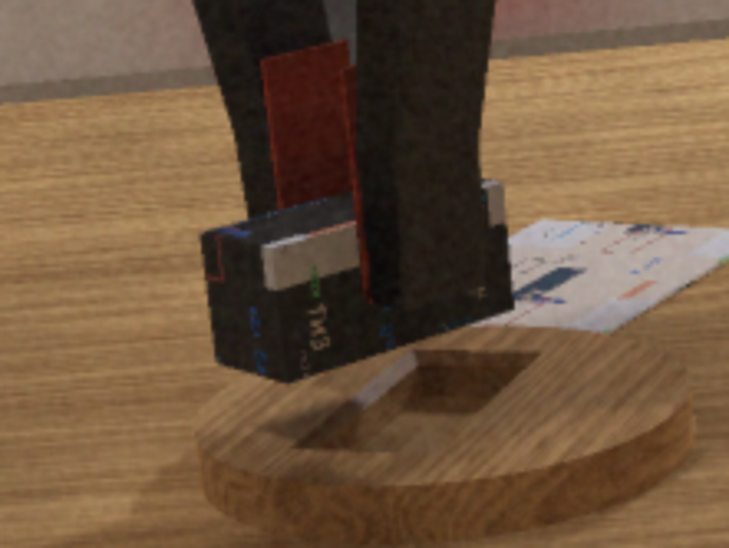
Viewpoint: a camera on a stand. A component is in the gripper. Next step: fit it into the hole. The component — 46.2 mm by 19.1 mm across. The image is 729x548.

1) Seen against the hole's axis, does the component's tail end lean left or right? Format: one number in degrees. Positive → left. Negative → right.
0
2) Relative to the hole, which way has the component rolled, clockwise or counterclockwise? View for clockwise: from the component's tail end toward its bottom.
Clockwise
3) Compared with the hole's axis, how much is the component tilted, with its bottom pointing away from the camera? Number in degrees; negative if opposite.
0
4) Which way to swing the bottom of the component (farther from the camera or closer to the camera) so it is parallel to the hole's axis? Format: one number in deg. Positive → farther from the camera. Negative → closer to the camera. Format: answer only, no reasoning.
0
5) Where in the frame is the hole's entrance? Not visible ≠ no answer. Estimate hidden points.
(421, 398)
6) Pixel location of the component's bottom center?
(367, 336)
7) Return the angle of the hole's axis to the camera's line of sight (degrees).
72
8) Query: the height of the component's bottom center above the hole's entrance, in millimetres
11.6
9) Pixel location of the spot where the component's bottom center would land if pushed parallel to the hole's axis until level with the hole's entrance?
(375, 405)
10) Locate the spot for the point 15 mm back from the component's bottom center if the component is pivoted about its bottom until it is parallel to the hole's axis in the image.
(357, 246)
